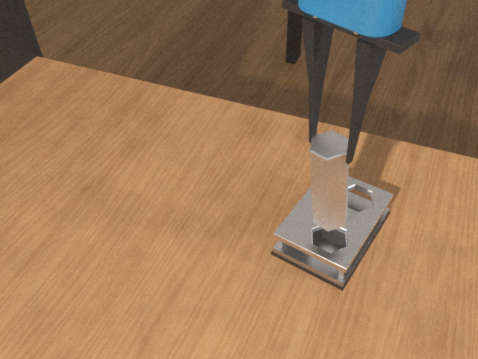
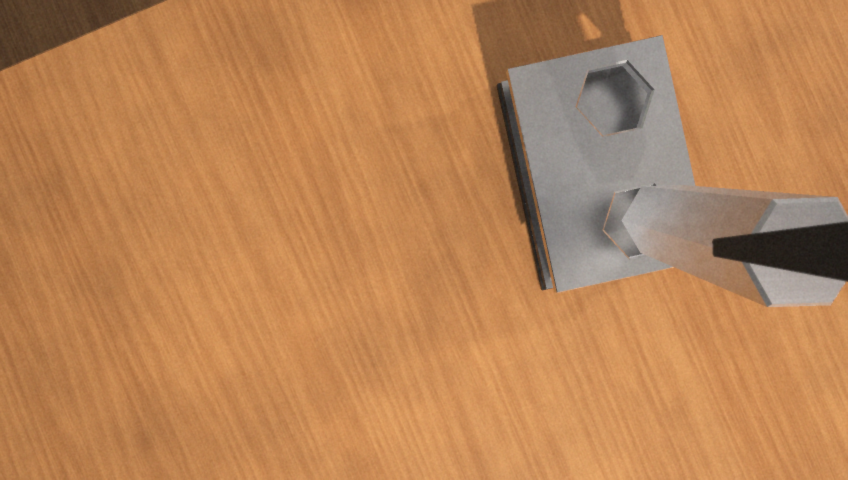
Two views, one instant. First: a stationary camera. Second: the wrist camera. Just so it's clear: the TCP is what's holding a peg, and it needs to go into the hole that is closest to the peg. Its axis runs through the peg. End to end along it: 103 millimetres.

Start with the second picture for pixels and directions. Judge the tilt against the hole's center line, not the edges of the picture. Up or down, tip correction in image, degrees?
Down 8°

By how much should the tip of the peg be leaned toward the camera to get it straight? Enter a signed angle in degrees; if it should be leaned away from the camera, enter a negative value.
2°

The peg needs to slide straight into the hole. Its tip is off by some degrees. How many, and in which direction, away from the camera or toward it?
2 degrees, away from the camera.

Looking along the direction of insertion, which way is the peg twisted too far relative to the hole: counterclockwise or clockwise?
clockwise

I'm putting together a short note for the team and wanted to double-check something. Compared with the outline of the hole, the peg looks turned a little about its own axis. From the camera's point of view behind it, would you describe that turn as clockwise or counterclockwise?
Clockwise

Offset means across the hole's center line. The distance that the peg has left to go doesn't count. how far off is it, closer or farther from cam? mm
closer, 2.8 mm

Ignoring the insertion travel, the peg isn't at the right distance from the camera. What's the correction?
Move it farther from the camera.
